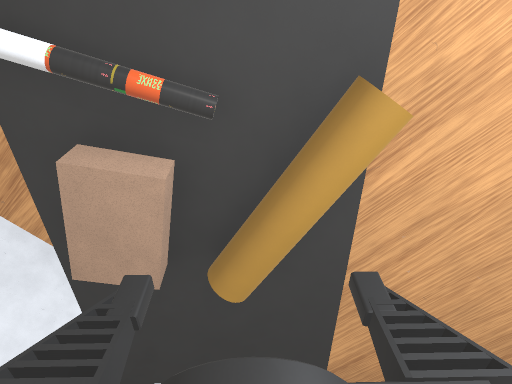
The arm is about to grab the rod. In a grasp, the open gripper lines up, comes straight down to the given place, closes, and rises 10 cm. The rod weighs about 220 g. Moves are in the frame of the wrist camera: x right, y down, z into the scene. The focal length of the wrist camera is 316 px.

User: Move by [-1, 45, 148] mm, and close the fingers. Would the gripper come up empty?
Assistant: Yes.

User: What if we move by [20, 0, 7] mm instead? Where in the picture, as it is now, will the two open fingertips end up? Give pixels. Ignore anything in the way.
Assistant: [205, 276] and [390, 273]

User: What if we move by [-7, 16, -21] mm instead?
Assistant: [112, 346] and [346, 342]

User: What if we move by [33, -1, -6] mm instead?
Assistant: [231, 283] and [435, 280]
